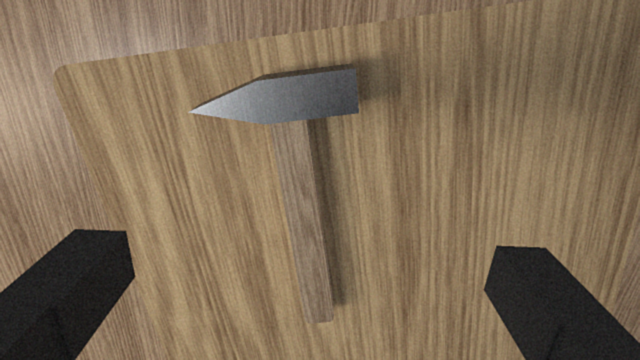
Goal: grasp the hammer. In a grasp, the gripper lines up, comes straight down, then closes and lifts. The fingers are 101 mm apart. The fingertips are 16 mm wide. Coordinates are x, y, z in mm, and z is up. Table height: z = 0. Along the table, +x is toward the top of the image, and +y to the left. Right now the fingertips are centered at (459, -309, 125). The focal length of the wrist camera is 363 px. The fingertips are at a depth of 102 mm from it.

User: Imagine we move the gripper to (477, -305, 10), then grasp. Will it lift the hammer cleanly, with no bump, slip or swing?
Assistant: No.

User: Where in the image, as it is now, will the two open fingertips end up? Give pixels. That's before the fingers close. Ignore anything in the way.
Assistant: (218, 103) and (400, 111)

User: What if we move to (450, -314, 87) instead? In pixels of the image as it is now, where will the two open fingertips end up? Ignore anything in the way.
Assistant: (196, 216) and (457, 227)

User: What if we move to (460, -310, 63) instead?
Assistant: (201, 167) and (432, 177)
